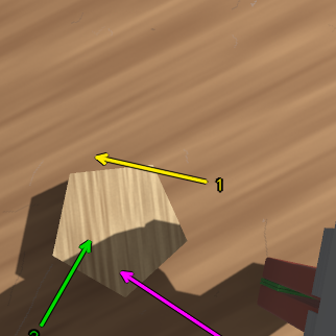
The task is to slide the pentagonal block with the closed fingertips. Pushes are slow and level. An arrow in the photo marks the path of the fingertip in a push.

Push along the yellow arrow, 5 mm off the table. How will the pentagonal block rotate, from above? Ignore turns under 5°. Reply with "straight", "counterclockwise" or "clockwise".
counterclockwise
